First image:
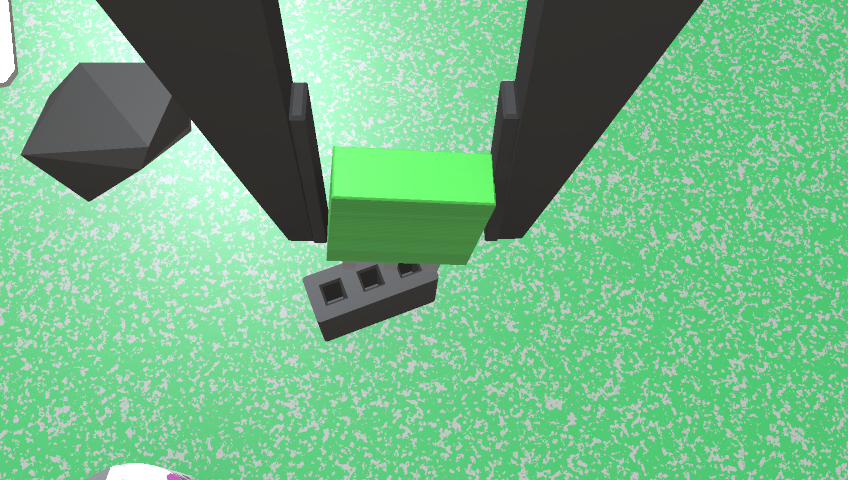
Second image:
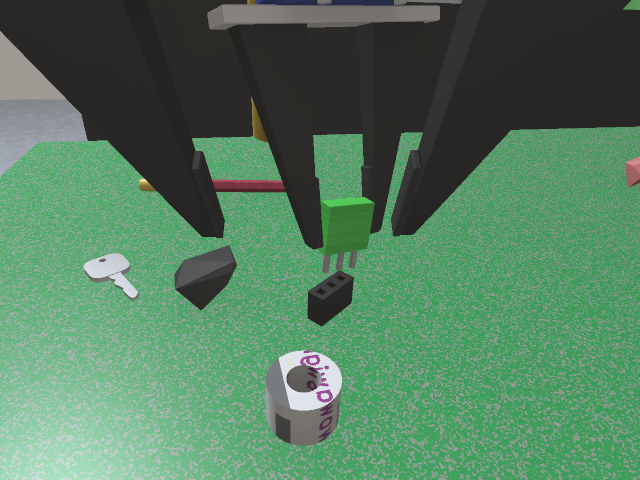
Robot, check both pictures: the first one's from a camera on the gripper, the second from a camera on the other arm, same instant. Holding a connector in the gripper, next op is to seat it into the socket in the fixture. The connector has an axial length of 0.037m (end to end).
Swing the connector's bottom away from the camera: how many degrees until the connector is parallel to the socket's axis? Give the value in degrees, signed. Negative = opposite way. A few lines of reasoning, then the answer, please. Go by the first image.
Bottom at (390, 264)
30 mm back along its center line: (409, 194)
If it were straight, that would be at (387, 205)
The difference has a component of 10.0 px away from the camera
At about 5.78 px/mm, that's 10.0 / 5.78 = 1.7 mm
Its top leans asin(1.7 / 30) = 3° that way, so its bottom points towards the camera
Answer: 3
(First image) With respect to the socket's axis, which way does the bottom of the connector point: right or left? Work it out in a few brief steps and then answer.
Bottom at (390, 264)
30 mm back along its center line: (409, 194)
If it were straight, that would be at (387, 205)
The difference has a component of 22.3 px right
At about 6.27 px/mm, that's 22.3 / 6.27 = 3.6 mm
Its top leans asin(3.6 / 30) = 7° that way, so its bottom points left
Answer: left
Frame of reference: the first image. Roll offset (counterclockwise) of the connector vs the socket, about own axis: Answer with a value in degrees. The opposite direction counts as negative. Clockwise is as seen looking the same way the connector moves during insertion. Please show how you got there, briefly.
Across its bottom, its midline runs from (342, 263) to (436, 266)
Matched to the socket, that would run from (345, 279) to (433, 251)
So it's rolled about 21° clockwise
Answer: -21
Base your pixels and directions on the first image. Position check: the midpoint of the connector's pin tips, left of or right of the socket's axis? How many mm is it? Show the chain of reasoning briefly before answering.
Bottom at (390, 264), socket at (370, 278)
Gap along the axis ≈ 7.7 mm
Pushed straight in, it lands at (390, 276)
Its miss has a component of 19.7 px right
Scale that way ≈ 4.94 px/mm
Offset = 19.7 / 4.94 = 4.0 mm
Answer: right, 4.0 mm
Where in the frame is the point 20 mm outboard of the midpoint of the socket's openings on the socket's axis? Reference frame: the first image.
(367, 244)
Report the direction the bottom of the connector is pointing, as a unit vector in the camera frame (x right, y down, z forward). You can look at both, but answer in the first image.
[-0.14, 0.40, 0.90]
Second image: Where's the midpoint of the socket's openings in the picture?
(331, 284)
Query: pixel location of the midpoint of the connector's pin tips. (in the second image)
(338, 269)
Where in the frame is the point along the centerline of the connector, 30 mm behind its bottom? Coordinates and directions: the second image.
(346, 214)
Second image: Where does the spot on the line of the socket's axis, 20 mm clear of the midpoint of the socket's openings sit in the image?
(333, 251)
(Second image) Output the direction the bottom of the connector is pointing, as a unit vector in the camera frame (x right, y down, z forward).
[-0.10, 0.91, 0.39]
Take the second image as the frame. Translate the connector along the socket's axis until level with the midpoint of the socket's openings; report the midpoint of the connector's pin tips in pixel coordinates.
(337, 281)
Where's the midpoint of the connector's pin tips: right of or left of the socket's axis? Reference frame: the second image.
right
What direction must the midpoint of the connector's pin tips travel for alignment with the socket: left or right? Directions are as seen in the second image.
left
